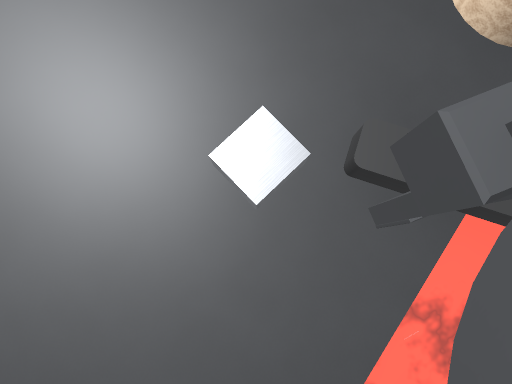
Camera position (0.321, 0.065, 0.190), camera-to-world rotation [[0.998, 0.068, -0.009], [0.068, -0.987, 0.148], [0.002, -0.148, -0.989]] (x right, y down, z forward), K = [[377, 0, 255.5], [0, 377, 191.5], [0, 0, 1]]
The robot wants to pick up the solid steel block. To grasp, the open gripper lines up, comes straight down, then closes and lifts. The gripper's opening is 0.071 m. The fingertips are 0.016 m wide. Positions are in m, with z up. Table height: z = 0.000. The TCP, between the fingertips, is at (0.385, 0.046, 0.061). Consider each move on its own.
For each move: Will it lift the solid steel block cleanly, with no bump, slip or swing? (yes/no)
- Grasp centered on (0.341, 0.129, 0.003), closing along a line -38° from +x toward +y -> no
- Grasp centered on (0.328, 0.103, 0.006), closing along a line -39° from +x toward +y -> yes
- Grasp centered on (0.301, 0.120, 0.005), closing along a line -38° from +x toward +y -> no
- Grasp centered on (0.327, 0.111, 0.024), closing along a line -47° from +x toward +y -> no
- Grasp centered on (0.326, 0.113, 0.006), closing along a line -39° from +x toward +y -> yes
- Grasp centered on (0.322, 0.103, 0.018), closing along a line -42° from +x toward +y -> yes
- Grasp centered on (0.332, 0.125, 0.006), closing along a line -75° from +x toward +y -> no
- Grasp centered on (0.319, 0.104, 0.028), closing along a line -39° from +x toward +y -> no
